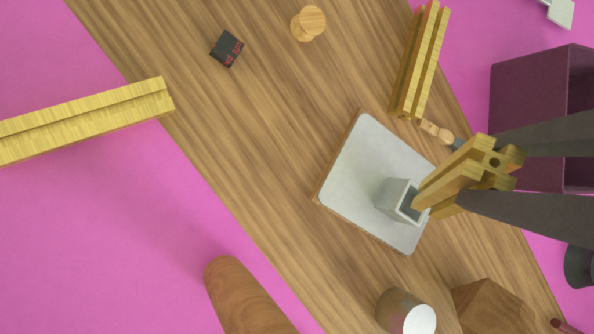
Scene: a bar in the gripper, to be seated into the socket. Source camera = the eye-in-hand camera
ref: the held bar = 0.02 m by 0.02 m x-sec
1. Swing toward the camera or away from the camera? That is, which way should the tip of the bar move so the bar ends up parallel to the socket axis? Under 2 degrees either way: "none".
toward
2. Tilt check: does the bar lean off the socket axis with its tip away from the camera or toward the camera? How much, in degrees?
away, 31.9 degrees
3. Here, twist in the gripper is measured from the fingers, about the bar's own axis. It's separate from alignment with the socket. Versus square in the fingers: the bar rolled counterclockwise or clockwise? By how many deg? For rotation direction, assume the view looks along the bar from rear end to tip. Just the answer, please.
counterclockwise, 3.3 degrees
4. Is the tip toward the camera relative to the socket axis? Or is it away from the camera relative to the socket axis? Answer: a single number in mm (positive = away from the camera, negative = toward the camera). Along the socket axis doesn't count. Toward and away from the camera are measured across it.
-10.4
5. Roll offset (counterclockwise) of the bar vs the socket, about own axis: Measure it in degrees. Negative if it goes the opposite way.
1.8
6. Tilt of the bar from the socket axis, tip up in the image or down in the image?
down
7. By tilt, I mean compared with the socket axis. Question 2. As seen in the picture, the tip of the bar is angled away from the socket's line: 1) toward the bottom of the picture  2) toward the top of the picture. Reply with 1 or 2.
1
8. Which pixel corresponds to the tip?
(429, 200)
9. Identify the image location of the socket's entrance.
(415, 203)
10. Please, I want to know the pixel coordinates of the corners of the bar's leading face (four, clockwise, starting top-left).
(421, 181), (449, 193), (438, 220), (409, 207)
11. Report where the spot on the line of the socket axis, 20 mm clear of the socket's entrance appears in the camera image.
(435, 207)
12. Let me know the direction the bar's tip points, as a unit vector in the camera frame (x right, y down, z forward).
[0.10, 0.25, 0.96]
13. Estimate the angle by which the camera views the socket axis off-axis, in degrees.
43.3 degrees
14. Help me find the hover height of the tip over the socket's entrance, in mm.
23.9 mm
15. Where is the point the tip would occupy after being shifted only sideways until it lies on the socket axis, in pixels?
(440, 208)
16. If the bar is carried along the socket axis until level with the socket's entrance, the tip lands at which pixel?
(405, 196)
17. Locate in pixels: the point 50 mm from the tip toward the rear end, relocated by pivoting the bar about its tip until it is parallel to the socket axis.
(499, 211)
